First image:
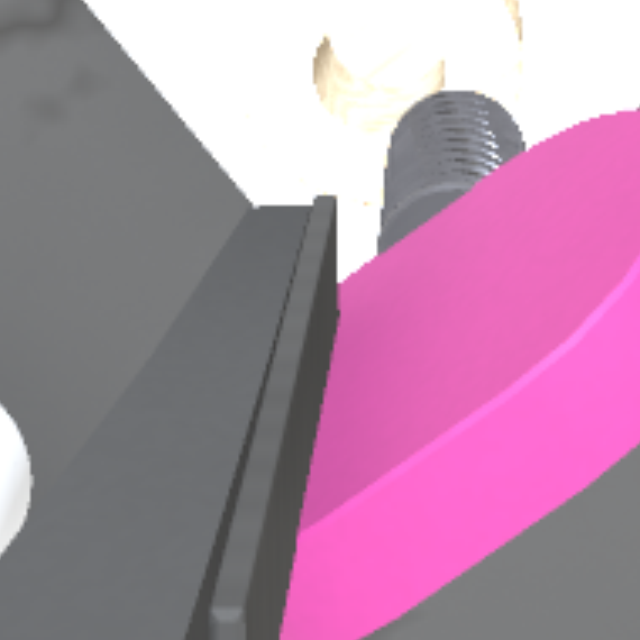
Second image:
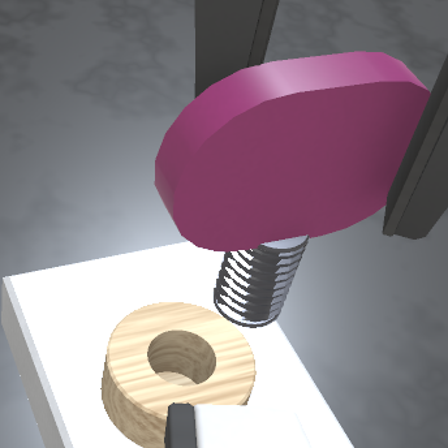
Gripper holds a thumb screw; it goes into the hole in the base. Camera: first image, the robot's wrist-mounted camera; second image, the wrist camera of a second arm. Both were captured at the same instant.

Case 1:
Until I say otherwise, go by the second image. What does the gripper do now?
Shift the thumb screw 7 mm left. Then push it straight in.
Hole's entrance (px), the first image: [379, 72]
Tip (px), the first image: [457, 152]
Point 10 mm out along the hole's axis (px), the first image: [368, 121]
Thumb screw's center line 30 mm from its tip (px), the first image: [453, 391]
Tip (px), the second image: [245, 302]
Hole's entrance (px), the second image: [181, 357]
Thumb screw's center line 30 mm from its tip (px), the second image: [304, 136]
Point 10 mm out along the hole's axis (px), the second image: [192, 315]
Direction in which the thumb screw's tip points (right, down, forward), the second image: [-0.11, 0.70, 0.71]
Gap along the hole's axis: 16 mm
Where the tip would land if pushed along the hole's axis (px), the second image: [224, 369]
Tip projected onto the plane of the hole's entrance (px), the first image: [463, 71]
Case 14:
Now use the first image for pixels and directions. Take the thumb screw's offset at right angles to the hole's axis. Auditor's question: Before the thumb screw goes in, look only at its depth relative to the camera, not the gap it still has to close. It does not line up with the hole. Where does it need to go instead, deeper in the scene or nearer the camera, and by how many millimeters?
Deeper in the scene, 1 mm
